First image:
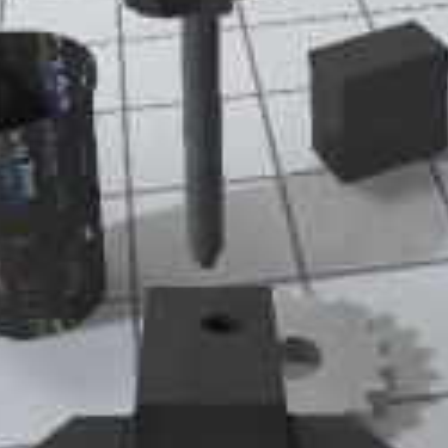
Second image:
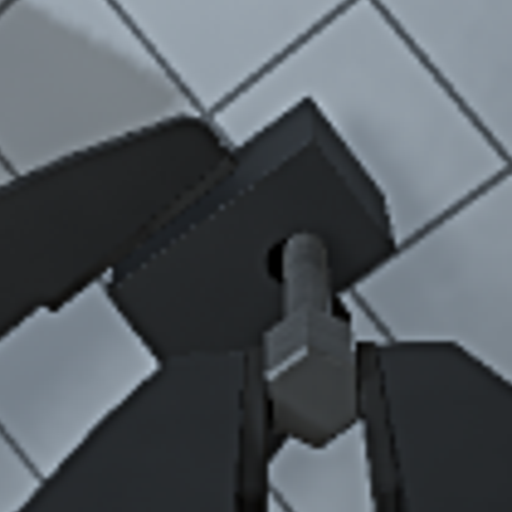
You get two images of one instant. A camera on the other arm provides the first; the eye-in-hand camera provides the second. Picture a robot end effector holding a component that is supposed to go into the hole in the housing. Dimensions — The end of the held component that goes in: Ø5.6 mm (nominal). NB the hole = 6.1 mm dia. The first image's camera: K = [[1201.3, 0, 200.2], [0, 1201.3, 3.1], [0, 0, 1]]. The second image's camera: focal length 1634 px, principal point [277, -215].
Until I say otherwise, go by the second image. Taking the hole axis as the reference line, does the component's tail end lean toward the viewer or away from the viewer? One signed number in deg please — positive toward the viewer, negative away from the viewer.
1
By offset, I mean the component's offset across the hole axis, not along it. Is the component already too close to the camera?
Yes
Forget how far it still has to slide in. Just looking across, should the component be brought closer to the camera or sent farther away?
farther away
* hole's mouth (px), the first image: [223, 323]
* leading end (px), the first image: [206, 266]
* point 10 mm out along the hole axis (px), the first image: [223, 257]
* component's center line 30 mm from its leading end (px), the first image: [201, 66]
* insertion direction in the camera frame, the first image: [0.01, 0.98, 0.18]
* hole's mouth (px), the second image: [288, 263]
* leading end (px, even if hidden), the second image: [304, 246]
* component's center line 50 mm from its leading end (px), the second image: [313, 396]
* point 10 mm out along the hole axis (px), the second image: [289, 288]
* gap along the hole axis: 7 mm
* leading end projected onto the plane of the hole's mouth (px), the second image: [303, 230]
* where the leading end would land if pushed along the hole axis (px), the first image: [206, 310]
